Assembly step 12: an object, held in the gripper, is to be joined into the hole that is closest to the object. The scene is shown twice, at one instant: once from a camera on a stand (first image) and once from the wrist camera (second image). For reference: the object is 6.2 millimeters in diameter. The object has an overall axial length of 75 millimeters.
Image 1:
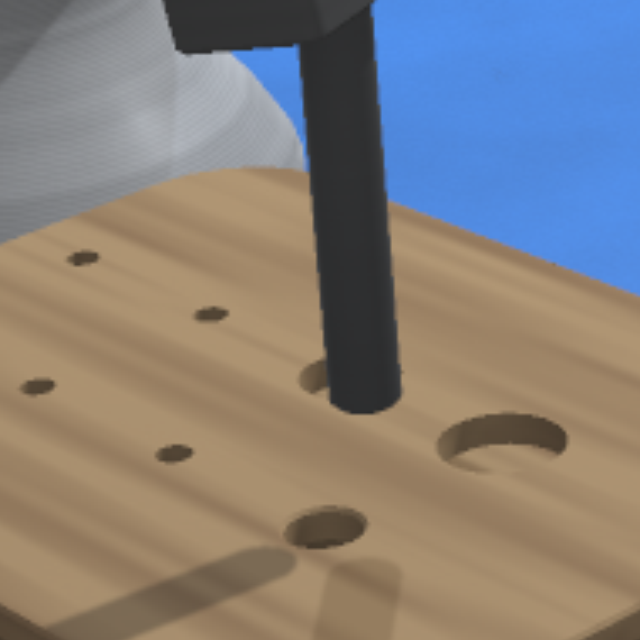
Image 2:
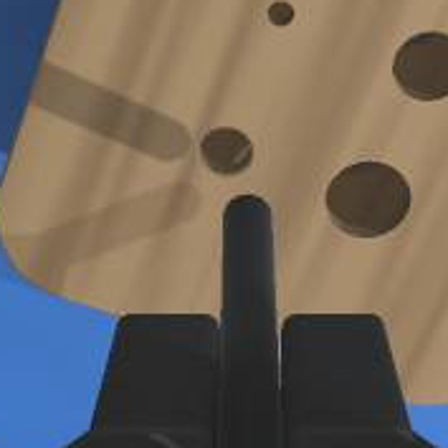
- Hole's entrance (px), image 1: (323, 527)
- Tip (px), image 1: (365, 401)
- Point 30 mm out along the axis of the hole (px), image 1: (294, 202)
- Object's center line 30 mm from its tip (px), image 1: (338, 66)
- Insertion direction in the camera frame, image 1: [0.07, 0.91, 0.41]
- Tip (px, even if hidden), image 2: (247, 214)
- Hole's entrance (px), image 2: (225, 152)
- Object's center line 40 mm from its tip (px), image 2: (249, 400)
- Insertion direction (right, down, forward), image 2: [-0.01, -0.44, 0.90]
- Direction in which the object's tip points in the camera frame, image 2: [-0.01, -0.44, 0.90]
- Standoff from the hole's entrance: 0.0112 m
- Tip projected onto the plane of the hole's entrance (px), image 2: (247, 175)
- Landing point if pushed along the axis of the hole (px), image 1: (375, 518)

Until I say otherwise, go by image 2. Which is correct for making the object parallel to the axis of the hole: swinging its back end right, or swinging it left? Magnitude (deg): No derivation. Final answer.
0.0°

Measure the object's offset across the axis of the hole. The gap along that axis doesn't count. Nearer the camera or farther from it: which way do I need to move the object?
Nearer the camera.

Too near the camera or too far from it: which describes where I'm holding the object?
Too far from it.
